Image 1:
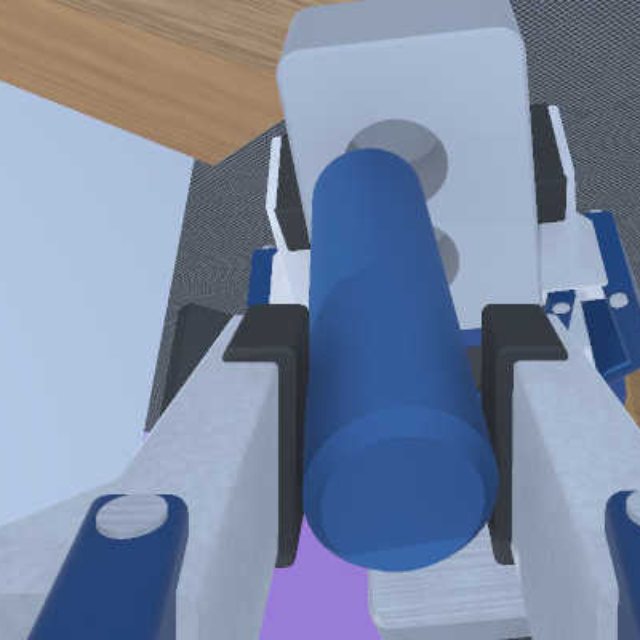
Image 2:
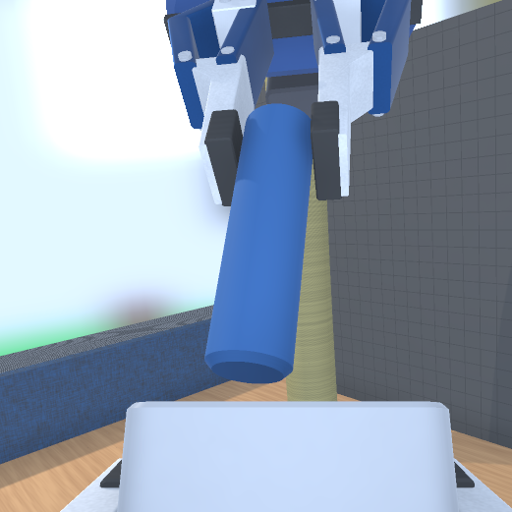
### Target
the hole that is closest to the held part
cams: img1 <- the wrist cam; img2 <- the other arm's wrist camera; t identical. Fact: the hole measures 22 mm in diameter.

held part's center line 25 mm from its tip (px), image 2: [260, 280]
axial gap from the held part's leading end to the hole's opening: 11.3 mm
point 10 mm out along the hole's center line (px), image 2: [270, 378]
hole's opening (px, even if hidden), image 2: [269, 421]
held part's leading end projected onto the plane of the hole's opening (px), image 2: [246, 421]
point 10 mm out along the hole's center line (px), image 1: [395, 192]
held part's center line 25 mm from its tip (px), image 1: [374, 258]
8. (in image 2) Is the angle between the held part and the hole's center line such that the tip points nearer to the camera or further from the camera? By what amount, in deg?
8° nearer
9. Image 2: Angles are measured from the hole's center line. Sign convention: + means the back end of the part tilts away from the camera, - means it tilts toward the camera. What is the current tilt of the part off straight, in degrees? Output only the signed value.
+8
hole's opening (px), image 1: [395, 165]
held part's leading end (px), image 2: [247, 373]
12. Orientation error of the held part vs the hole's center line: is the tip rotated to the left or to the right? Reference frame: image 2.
left
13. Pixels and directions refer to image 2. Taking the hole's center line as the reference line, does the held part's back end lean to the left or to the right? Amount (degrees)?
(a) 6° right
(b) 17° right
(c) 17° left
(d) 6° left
a
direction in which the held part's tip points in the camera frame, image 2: [-0.10, 0.89, -0.44]
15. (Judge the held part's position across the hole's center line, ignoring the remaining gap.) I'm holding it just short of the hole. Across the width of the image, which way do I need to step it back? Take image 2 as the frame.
To the right.
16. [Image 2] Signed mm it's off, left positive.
5.4 mm
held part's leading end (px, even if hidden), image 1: [367, 195]
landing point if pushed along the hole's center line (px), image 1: [369, 165]
